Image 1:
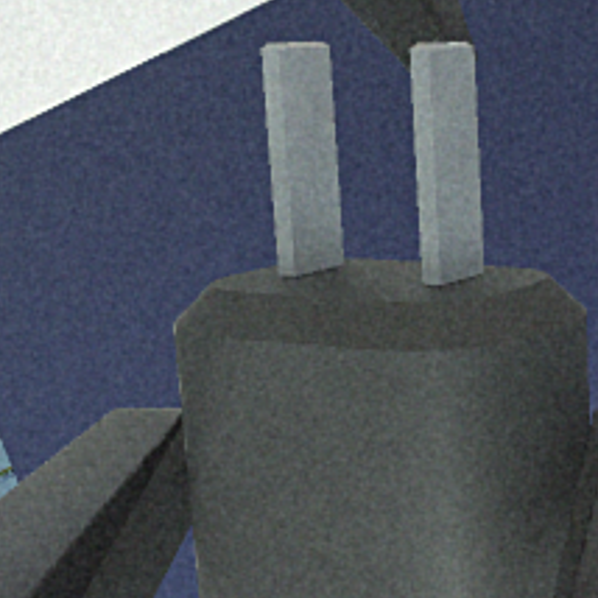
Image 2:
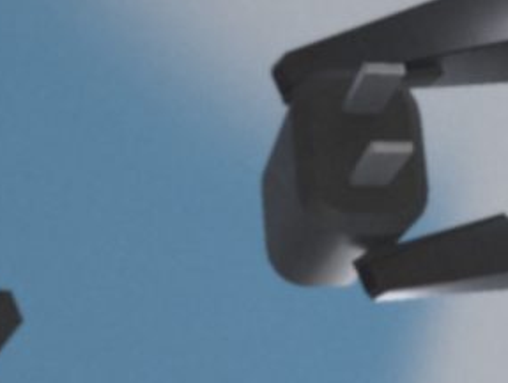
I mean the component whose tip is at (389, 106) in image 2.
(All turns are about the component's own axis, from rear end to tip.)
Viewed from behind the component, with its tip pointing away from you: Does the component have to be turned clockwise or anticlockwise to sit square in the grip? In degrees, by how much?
clockwise, 18 deg
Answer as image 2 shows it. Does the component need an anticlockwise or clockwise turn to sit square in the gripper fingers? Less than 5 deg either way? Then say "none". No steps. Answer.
anticlockwise
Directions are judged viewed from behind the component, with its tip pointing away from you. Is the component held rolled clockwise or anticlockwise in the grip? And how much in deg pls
anticlockwise, 18 deg
